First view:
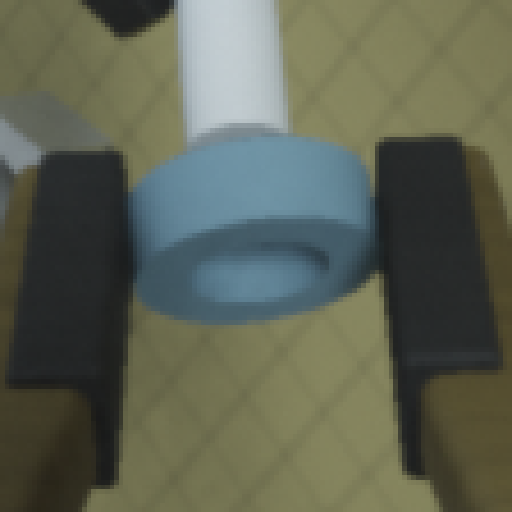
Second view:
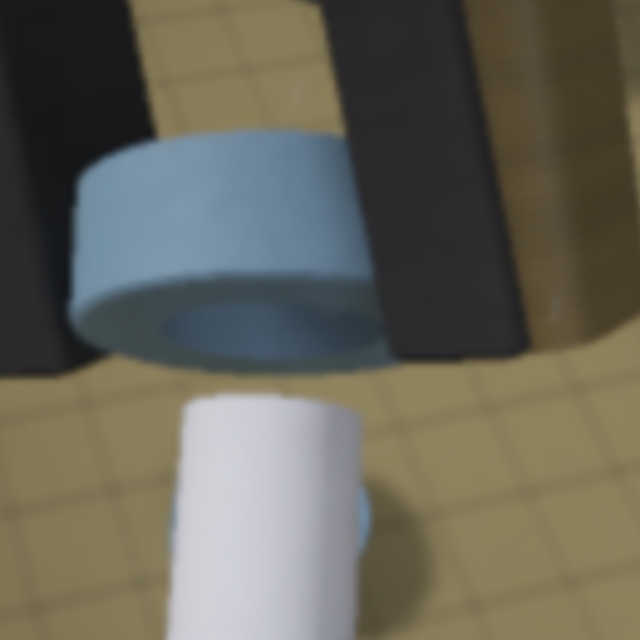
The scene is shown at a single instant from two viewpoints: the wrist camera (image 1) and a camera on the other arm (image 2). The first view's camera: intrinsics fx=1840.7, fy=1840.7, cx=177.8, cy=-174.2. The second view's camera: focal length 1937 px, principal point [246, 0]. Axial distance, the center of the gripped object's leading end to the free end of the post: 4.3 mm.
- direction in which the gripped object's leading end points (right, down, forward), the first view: [-0.12, -0.79, 0.60]

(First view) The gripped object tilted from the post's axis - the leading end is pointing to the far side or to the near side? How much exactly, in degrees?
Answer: far side, 0.1°
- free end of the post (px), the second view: [273, 413]
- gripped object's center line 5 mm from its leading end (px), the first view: [255, 246]
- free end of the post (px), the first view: [238, 147]
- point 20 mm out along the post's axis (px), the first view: [258, 371]
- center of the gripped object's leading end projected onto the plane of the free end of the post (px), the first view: [243, 147]

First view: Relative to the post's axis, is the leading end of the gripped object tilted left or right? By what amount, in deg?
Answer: left, 3.3°
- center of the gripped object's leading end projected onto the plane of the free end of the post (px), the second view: [267, 414]
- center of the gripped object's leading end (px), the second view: [272, 331]
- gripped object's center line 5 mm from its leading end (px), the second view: [273, 240]
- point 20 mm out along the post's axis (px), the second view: [293, 52]
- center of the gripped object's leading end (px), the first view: [247, 192]
